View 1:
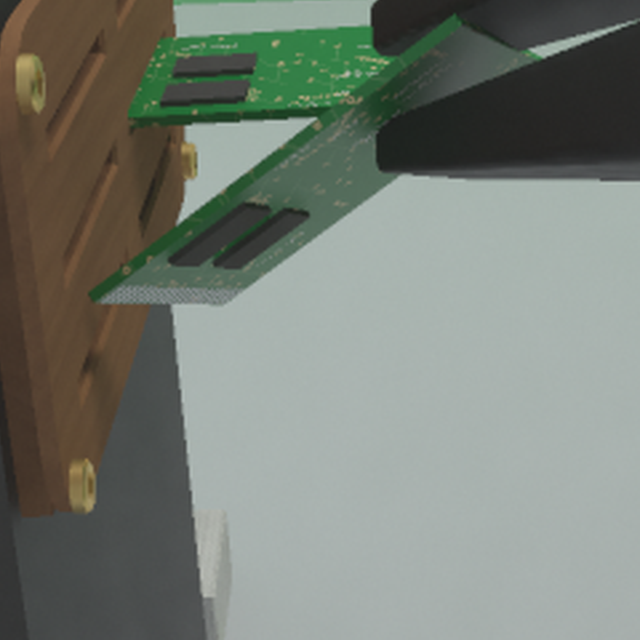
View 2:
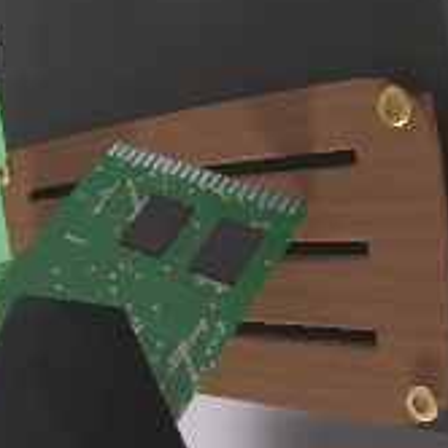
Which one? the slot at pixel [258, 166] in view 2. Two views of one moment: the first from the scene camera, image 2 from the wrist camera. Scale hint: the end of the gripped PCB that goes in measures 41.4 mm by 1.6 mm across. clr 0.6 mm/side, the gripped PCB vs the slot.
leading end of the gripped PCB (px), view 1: [159, 299]
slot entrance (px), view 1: [106, 321]
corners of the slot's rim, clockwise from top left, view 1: [127, 251], [129, 269], [81, 403], [79, 382]
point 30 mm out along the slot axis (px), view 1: [336, 312]
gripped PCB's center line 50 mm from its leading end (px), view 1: [460, 75]
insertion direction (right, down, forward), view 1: [-0.99, 0.04, 0.14]
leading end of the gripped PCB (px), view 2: [207, 171]
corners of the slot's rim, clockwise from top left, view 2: [177, 169], [353, 149], [356, 165], [179, 182]
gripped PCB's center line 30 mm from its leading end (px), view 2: [122, 289]
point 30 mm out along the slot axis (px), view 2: [139, 186]
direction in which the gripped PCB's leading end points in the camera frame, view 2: [0.54, -0.77, 0.33]
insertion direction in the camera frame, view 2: [0.77, -0.28, 0.57]
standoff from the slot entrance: 6 mm
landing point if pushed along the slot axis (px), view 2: [228, 168]
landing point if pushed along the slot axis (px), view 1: [114, 301]
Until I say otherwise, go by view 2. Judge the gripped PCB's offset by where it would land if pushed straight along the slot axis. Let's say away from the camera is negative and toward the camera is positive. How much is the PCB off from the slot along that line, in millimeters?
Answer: -7 mm
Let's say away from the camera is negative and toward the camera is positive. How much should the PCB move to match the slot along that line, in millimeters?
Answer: +7 mm
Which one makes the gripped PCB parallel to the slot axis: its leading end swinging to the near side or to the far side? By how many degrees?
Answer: far side, 1°
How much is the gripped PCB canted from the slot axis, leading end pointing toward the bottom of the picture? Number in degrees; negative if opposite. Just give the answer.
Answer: -35
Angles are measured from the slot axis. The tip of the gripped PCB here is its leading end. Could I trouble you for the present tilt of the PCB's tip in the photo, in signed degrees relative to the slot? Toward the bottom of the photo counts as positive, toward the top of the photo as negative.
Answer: -35°
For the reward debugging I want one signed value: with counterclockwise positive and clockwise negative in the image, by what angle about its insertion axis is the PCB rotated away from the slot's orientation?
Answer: -29°
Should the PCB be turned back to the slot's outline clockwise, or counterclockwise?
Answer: counterclockwise
